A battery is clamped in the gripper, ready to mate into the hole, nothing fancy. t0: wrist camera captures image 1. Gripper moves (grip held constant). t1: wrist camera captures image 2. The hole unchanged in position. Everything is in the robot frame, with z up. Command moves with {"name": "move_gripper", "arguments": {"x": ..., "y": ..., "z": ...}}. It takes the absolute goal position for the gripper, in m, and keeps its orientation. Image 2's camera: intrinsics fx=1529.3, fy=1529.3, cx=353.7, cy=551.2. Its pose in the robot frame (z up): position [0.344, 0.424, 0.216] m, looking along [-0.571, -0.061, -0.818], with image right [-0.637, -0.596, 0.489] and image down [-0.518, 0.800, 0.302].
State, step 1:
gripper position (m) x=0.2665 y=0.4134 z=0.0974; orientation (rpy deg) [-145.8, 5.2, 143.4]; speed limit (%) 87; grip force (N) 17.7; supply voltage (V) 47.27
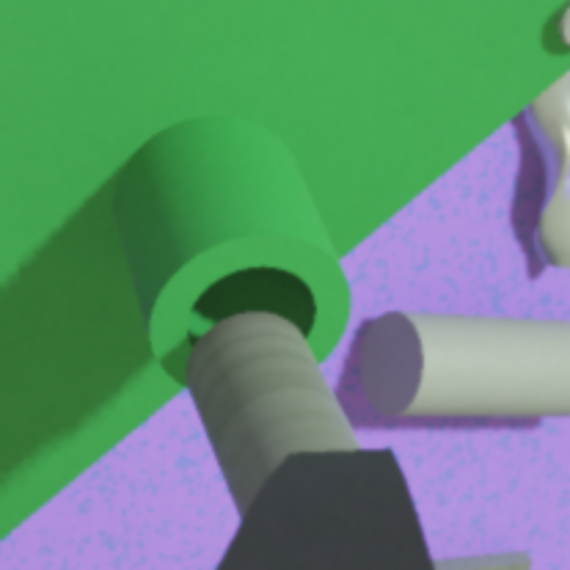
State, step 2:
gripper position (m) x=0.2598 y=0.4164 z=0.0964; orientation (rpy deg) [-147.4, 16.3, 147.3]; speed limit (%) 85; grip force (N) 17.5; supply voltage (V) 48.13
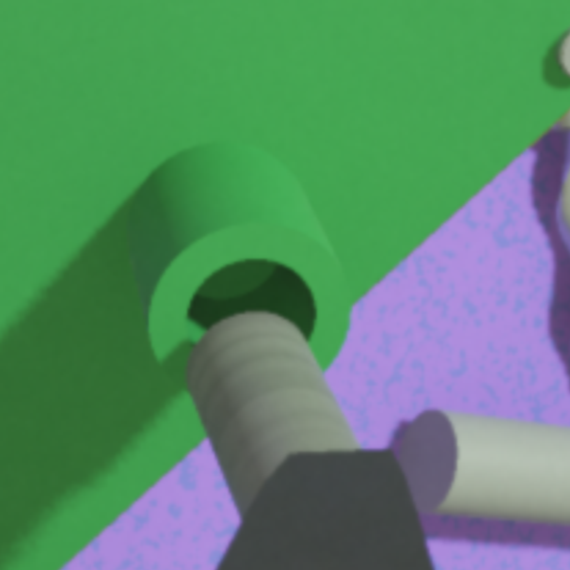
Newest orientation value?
[-147.4, 16.3, 147.3]
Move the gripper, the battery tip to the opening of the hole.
{"name": "move_gripper", "arguments": {"x": 0.2627, "y": 0.4120, "z": 0.0959}}
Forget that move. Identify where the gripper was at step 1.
x=0.2665 y=0.4134 z=0.0974
